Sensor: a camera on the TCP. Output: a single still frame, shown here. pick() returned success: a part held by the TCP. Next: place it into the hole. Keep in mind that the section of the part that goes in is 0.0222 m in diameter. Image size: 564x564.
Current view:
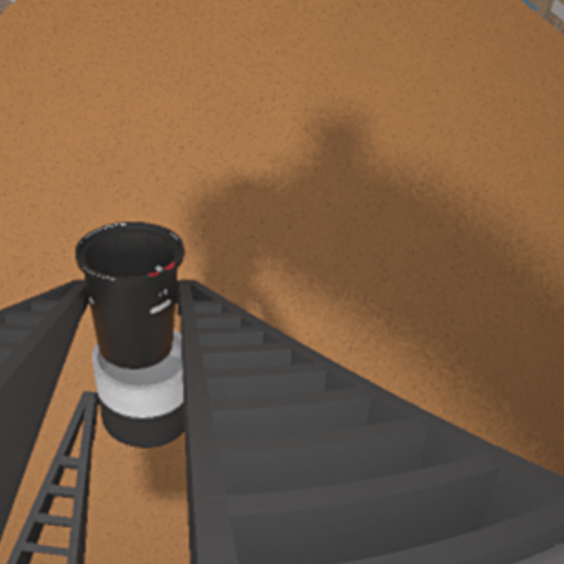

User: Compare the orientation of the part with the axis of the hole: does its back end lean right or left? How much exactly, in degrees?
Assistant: right, 0.2 degrees
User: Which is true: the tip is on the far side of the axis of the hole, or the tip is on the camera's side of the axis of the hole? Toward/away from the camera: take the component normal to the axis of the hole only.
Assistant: camera's side
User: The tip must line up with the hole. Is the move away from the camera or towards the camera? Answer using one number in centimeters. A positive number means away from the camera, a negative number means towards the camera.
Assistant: 2.05
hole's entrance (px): (142, 353)
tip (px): (135, 343)
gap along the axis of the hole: 2.38 cm
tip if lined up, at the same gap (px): (138, 301)
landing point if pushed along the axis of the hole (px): (139, 396)
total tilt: 0.2 degrees
